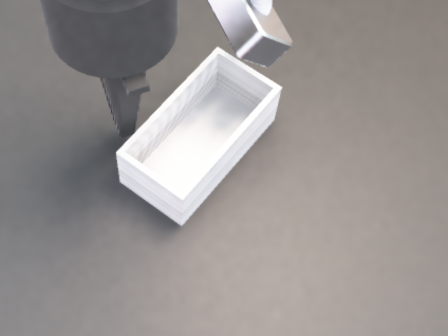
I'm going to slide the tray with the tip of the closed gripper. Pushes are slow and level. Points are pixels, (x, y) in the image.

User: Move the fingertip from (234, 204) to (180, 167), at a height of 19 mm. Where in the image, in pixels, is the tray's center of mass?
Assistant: (199, 138)

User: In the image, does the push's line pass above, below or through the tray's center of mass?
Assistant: Below it

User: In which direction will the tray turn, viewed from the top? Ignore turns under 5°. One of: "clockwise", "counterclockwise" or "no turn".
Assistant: clockwise
